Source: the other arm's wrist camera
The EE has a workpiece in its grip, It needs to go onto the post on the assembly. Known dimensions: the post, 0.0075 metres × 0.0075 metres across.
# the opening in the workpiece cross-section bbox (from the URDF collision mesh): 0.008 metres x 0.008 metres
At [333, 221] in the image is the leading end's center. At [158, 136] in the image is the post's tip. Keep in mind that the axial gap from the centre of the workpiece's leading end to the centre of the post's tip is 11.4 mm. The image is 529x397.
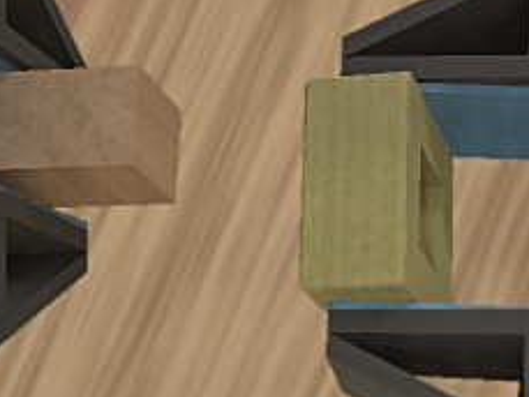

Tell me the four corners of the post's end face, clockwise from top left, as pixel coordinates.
[140, 65], [182, 111], [175, 204], [132, 164]
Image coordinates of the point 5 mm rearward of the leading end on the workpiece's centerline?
[396, 217]
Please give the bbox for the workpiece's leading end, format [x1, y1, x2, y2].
[297, 75, 364, 348]
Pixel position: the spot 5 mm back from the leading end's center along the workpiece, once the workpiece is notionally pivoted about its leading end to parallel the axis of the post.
[396, 219]
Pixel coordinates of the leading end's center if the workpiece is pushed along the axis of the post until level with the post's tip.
[194, 225]
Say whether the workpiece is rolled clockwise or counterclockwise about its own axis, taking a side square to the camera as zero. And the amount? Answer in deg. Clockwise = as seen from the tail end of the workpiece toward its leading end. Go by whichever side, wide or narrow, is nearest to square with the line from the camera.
clockwise, 22°
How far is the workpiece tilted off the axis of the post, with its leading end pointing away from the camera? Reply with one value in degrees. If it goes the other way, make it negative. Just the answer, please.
0
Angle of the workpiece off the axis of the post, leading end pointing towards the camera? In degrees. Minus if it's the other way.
0
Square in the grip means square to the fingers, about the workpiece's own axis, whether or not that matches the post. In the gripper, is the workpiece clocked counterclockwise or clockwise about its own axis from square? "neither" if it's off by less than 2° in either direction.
neither
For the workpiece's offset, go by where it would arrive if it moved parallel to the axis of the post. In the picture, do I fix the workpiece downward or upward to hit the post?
Fix it upward in the picture.
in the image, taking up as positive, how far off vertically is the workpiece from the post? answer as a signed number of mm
-7 mm
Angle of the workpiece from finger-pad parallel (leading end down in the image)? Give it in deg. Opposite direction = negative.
1
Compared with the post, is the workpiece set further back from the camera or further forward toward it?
Further back
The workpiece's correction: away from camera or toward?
Toward the camera.
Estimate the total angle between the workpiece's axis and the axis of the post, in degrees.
1°
